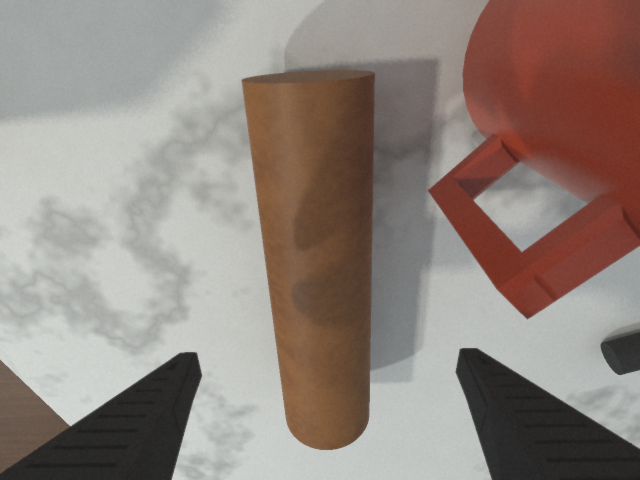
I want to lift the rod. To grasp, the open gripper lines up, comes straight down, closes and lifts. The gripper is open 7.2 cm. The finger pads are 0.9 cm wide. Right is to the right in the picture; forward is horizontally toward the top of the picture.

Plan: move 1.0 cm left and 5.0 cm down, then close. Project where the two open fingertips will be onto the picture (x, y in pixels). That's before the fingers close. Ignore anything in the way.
[210, 269] and [393, 266]

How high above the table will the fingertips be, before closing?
2.2 cm

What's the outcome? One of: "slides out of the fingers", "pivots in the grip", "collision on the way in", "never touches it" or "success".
success

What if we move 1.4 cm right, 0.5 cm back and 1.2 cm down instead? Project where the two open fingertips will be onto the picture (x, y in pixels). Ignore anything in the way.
[256, 346] and [486, 343]
